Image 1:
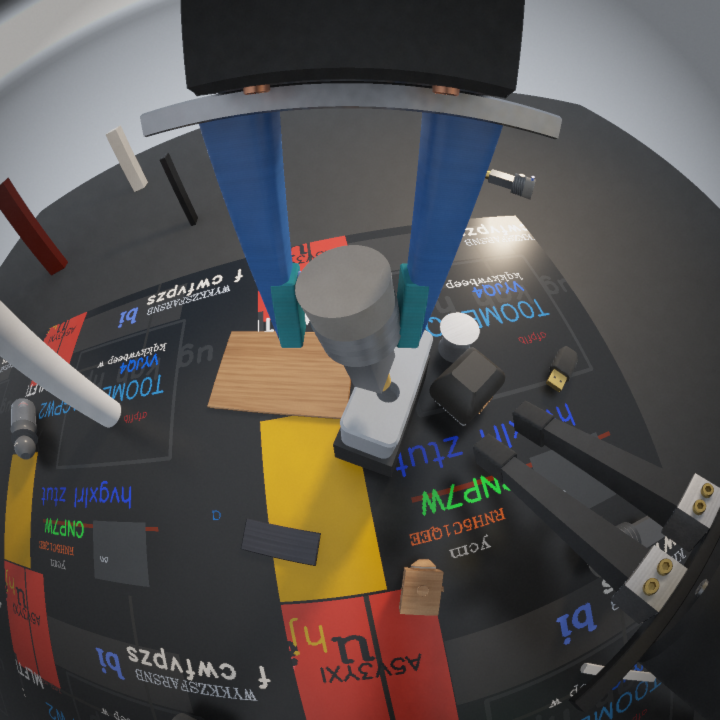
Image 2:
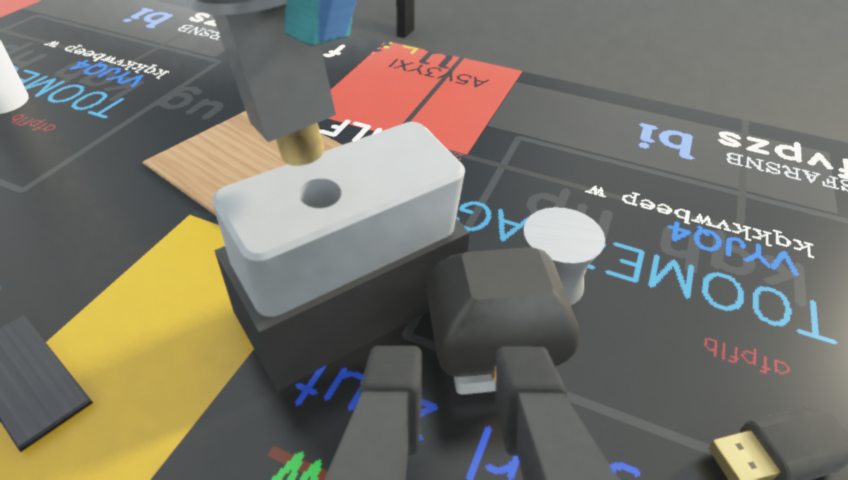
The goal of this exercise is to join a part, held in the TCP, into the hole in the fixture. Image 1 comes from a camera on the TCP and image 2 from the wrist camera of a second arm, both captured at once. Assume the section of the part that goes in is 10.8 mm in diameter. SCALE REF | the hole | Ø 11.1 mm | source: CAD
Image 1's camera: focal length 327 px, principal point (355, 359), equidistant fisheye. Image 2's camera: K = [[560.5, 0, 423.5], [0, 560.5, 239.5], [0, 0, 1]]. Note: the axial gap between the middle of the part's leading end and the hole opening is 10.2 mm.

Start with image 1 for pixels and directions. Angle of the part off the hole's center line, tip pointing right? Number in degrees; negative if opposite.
+13
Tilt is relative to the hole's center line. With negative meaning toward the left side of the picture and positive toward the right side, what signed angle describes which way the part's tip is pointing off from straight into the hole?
+13°
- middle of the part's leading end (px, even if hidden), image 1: (378, 381)
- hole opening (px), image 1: (388, 391)
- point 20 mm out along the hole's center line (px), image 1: (393, 372)
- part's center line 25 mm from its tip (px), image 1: (368, 352)
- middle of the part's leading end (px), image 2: (303, 154)
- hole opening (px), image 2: (320, 193)
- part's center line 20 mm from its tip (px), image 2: (281, 80)
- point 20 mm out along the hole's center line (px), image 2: (315, 132)
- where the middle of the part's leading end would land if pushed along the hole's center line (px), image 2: (306, 183)
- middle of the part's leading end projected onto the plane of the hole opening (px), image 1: (377, 390)
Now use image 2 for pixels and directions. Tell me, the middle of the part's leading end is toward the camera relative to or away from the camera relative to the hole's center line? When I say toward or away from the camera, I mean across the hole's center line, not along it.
away
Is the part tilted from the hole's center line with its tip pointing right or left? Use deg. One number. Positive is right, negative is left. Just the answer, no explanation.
+9
